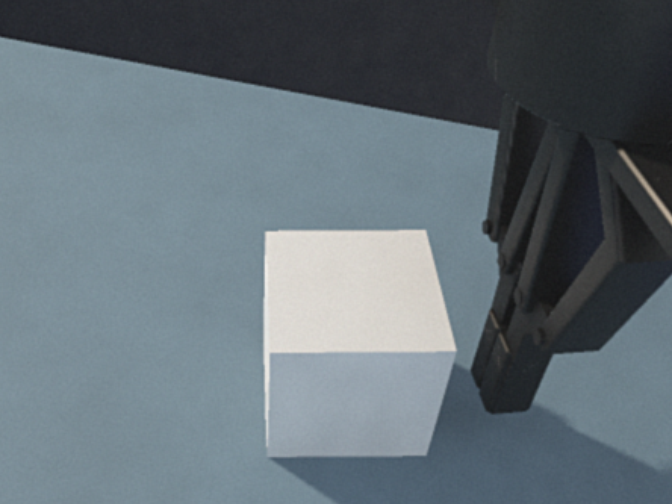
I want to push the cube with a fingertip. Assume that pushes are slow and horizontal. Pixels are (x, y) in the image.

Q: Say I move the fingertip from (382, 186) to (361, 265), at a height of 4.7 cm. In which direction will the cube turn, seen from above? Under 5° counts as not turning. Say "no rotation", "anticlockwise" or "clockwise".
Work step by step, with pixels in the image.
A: In the image, it goes mostly down.
The center of mass is at (346, 343). Projected to the push's height, it's at (352, 298).
The push's line passes through the center of mass.
Pushing down, through the center of mass, slides it with almost no turn.
Answer: no rotation
